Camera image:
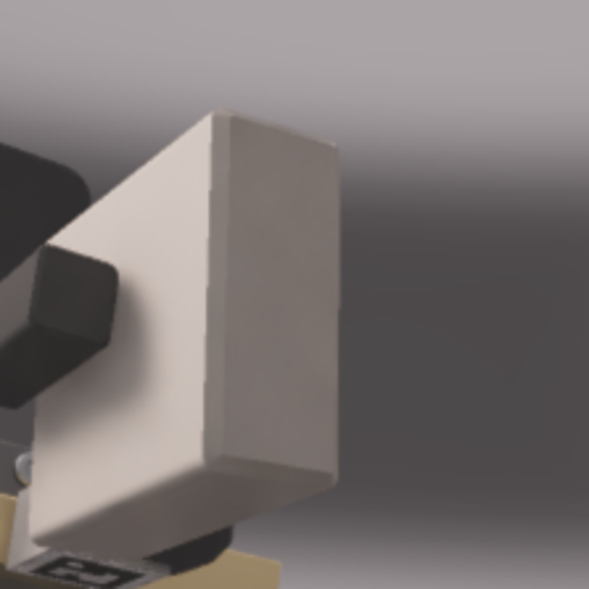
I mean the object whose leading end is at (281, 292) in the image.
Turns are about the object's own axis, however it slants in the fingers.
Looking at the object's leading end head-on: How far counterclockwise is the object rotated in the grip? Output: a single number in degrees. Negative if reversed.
6
